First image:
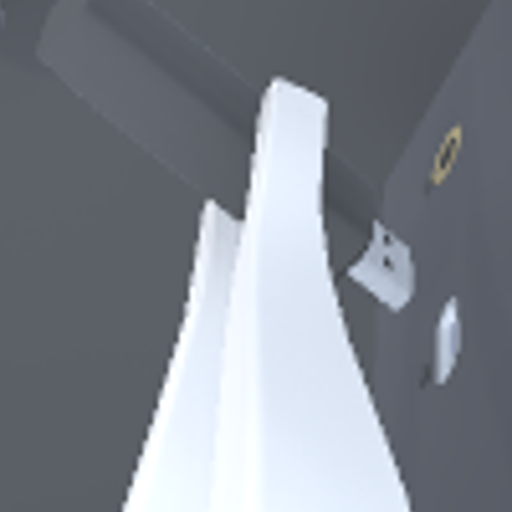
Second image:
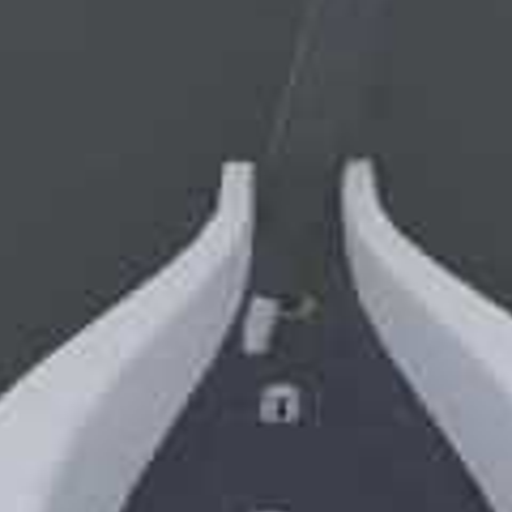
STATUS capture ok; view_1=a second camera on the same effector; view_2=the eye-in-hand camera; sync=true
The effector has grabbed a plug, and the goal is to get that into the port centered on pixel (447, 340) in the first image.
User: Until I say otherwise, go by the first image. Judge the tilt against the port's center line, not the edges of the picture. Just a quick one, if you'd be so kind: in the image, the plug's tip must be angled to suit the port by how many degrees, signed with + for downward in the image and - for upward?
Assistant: -14°
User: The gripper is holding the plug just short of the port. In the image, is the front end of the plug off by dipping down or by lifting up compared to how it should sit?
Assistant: down
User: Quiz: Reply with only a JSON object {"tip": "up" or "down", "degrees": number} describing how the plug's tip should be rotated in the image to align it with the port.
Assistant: {"tip": "up", "degrees": 14}
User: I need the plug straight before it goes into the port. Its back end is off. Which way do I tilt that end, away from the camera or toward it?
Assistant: Away from the camera.
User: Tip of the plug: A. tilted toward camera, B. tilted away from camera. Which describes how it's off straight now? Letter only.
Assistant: B
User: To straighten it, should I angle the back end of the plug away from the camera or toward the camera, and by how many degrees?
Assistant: Away from the camera, 10 degrees
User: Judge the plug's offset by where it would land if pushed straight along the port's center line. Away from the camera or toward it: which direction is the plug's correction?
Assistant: Toward the camera.
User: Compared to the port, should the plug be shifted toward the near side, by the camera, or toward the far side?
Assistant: Toward the near side, 10.3 mm.
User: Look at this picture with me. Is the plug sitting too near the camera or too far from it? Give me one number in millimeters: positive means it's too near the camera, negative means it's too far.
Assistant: -10.3 mm
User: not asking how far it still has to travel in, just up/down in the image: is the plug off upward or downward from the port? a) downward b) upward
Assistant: b
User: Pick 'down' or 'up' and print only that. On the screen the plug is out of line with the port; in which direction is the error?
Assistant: up
